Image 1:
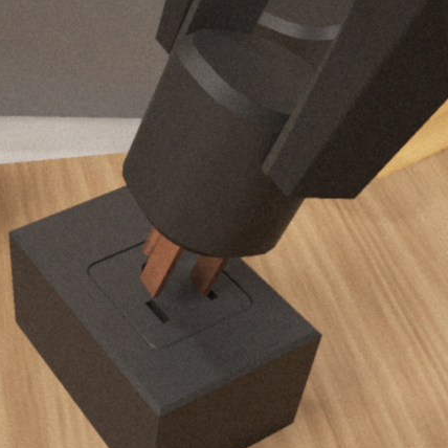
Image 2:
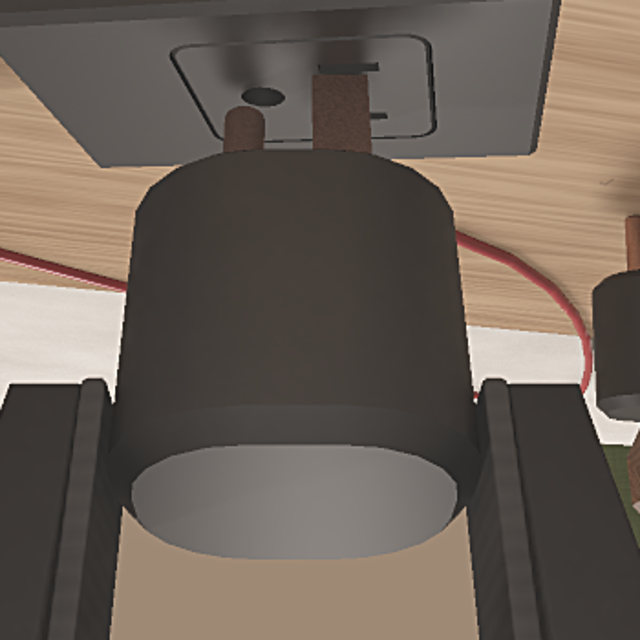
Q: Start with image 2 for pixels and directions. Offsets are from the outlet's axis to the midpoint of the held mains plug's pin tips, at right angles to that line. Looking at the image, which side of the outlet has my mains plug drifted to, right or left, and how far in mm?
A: Left, 2.0 mm

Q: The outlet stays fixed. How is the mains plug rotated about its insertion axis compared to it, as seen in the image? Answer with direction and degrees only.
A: clockwise 9 degrees

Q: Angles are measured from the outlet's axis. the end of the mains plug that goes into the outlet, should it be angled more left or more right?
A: right

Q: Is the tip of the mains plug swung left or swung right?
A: It's swung left.

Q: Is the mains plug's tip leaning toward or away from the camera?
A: It's leaning away from the camera.

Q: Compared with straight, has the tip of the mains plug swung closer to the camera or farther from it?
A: farther
